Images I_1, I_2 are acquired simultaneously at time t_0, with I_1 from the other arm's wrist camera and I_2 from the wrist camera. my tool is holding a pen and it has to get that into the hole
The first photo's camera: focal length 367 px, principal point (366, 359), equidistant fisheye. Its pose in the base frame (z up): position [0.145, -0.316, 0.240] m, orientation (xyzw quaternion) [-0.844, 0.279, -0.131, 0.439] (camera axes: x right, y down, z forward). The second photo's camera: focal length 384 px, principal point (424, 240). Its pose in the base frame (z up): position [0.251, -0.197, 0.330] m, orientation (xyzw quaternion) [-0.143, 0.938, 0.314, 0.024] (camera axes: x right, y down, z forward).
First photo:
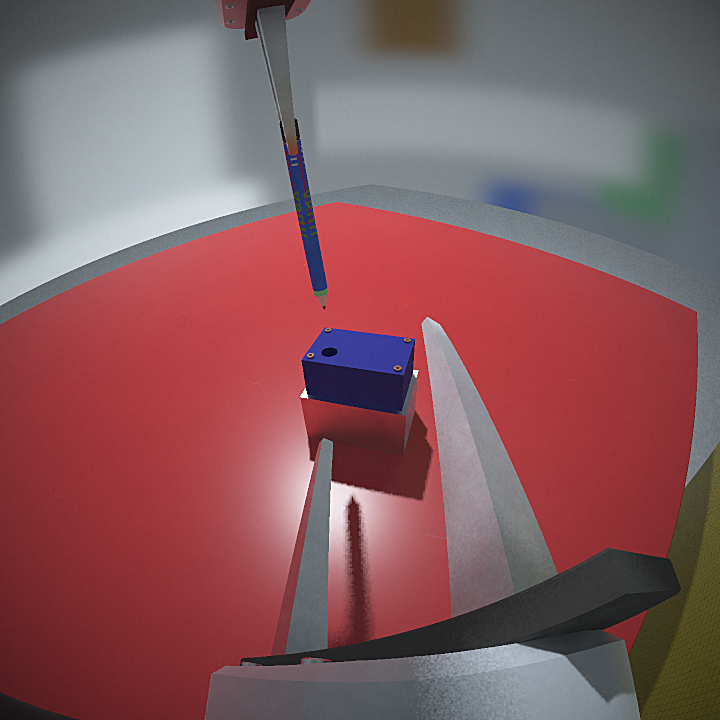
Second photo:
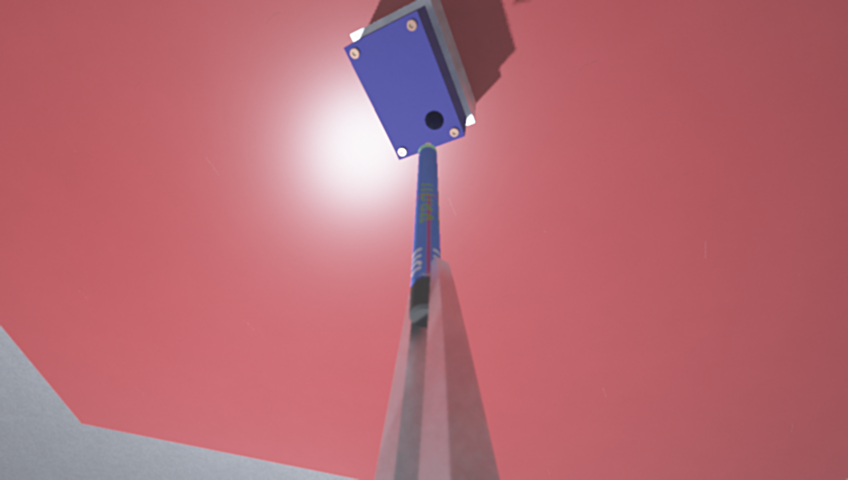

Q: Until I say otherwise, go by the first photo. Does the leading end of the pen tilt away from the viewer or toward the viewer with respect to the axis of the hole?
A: away

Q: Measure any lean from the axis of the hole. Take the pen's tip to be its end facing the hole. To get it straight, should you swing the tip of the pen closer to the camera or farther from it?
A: closer

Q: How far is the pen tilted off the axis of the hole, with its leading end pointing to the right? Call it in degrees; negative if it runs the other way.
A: 6
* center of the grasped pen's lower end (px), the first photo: (324, 309)
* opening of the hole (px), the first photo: (329, 352)
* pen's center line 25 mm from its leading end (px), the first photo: (318, 278)
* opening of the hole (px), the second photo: (434, 120)
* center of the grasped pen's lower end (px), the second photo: (428, 142)
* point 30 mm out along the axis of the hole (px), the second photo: (428, 137)
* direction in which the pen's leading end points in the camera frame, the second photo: [0.01, -0.60, 0.80]
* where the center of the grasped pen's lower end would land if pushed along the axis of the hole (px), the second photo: (435, 120)
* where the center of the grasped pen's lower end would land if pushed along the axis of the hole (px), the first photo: (328, 352)
